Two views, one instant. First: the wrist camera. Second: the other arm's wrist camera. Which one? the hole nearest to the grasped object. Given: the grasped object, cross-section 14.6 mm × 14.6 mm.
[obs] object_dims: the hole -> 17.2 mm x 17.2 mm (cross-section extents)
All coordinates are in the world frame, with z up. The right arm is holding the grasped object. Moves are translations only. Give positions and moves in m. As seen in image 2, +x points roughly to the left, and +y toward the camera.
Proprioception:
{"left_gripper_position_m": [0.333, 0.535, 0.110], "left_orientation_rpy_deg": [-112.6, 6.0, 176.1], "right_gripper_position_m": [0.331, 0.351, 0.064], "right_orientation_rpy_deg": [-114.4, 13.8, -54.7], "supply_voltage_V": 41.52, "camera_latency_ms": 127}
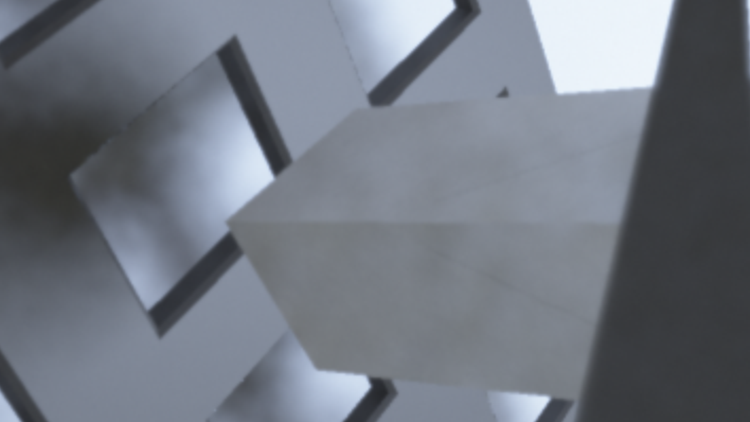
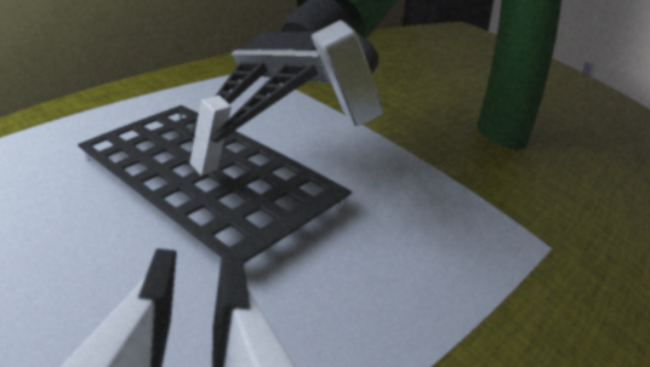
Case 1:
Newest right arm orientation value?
[-114.4, 13.8, -54.7]
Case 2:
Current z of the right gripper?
0.064
